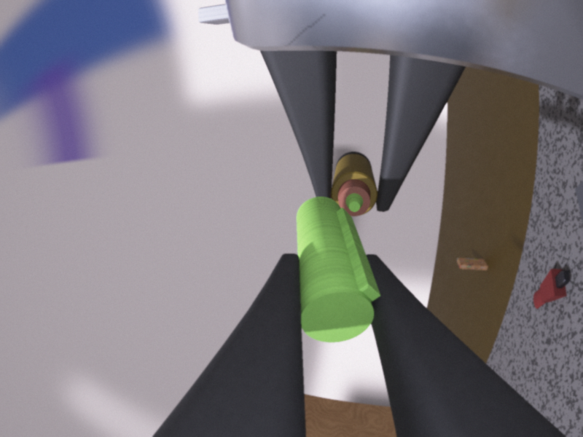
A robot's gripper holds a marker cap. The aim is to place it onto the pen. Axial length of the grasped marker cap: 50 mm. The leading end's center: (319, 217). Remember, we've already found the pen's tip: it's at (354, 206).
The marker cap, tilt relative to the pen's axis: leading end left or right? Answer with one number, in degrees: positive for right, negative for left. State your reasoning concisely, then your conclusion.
Leading end at (319, 217)
30 mm back along its center line: (328, 267)
If it were straight, that would be at (308, 260)
The difference has a component of 21.0 px right
At about 3.64 px/mm, that's 21.0 / 3.64 = 5.8 mm
Its back end leans asin(5.8 / 30) = 11° that way, so its leading end points left
Answer: -11
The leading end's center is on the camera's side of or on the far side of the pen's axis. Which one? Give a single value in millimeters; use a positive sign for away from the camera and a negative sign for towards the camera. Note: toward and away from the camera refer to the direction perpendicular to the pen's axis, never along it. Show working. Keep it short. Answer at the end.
Leading end at (319, 217), pen at (354, 206)
Gap along the axis ≈ 5.3 mm
Pushed straight on, it lands at (321, 212)
Its miss has a component of 9.6 px away from the camera
Scale that way ≈ 2.49 px/mm
Offset = 9.6 / 2.49 = 3.9 mm
Answer: 3.9
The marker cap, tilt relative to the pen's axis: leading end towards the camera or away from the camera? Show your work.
If it were straight, the marker cap would be seen about 24° from end-on
It's seen about 28° from end-on
Its back end leans 28 - 24 = 4° away from the camera, so its leading end points towards the camera
Answer: Towards
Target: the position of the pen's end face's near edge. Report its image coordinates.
(355, 201)
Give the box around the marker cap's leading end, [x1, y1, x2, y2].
[296, 196, 342, 237]
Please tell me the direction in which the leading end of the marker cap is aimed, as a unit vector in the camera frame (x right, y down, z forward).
[-0.01, -0.46, 0.89]
